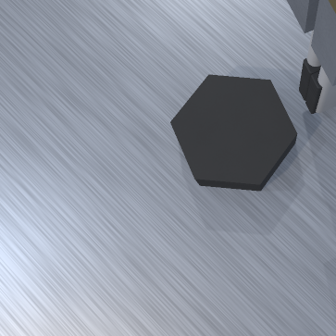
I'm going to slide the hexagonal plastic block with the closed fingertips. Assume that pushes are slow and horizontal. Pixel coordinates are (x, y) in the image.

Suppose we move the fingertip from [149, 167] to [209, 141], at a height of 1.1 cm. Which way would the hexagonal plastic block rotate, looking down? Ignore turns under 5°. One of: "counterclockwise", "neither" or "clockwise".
neither
